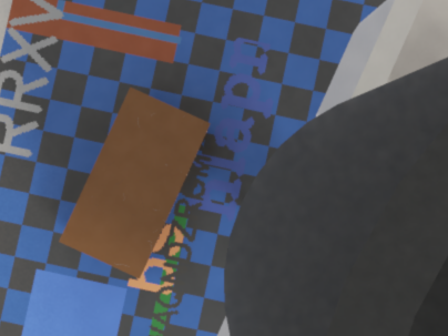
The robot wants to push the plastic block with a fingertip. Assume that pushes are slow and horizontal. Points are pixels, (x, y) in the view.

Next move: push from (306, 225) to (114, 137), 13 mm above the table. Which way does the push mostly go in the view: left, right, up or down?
left

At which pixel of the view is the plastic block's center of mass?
(137, 181)

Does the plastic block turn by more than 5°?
Yes.
